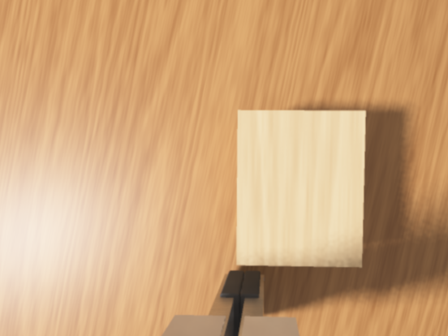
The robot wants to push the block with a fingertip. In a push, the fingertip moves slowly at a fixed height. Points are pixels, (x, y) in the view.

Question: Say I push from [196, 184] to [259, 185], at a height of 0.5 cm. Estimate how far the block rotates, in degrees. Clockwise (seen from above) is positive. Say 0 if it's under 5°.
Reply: 0
